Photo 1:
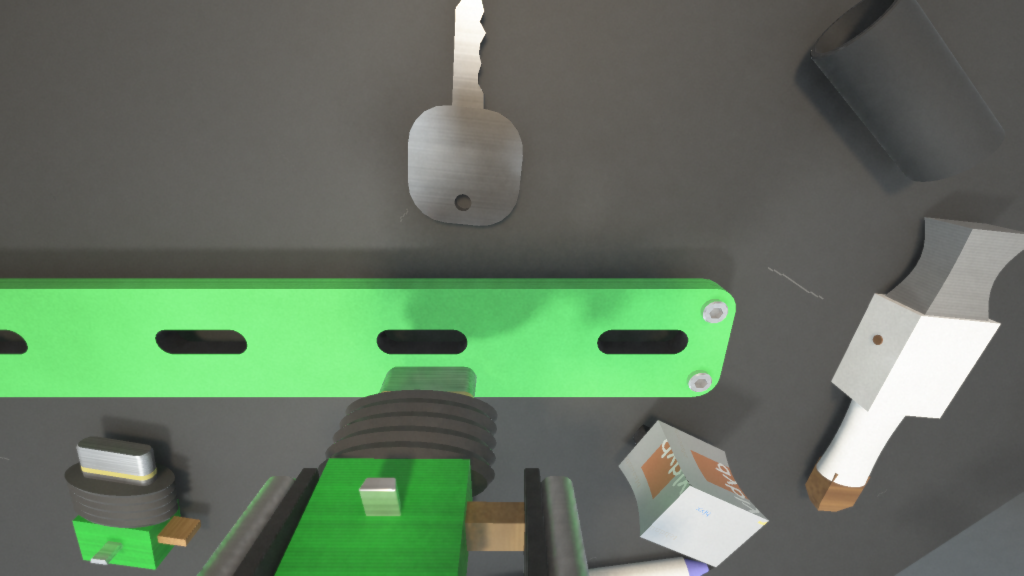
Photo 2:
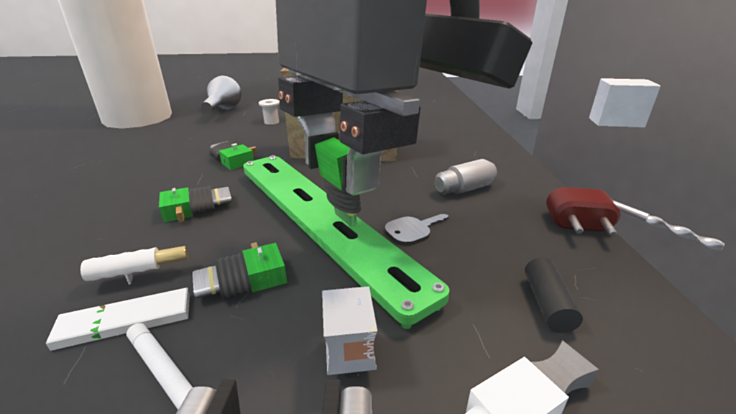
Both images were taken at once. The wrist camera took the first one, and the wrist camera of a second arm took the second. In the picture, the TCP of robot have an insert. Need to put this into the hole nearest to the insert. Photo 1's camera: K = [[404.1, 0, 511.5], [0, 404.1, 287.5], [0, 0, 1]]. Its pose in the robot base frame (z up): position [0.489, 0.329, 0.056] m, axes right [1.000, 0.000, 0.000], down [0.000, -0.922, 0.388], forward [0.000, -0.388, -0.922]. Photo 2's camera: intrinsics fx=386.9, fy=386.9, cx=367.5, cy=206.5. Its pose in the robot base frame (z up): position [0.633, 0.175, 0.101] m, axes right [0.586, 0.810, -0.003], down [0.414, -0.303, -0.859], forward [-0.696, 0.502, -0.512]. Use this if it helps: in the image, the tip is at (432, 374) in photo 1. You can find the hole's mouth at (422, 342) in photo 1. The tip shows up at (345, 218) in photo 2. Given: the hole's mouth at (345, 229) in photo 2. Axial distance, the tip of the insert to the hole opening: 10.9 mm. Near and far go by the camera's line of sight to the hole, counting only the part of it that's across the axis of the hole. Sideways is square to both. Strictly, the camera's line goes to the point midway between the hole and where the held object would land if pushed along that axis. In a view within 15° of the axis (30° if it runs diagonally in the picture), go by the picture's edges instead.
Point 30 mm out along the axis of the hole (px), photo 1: (387, 428)
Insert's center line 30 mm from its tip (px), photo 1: (399, 500)
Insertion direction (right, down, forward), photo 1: [0.00, -0.39, 0.92]
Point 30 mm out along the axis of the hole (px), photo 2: (343, 186)
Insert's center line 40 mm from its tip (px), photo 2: (336, 157)
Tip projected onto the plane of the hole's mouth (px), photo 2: (346, 234)
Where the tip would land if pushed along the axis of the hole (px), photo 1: (440, 348)
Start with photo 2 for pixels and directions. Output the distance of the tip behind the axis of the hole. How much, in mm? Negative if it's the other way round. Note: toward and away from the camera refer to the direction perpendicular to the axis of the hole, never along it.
-4.7
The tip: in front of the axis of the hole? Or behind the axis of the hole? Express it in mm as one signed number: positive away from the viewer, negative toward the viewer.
-4.7
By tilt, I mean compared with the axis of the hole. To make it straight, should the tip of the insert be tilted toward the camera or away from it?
The tip should be tilted 3° toward the camera.
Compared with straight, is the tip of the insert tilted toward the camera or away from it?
The tip is tilted 3° away from the camera.
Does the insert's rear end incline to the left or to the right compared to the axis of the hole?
Left
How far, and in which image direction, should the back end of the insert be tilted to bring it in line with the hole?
5° to the right
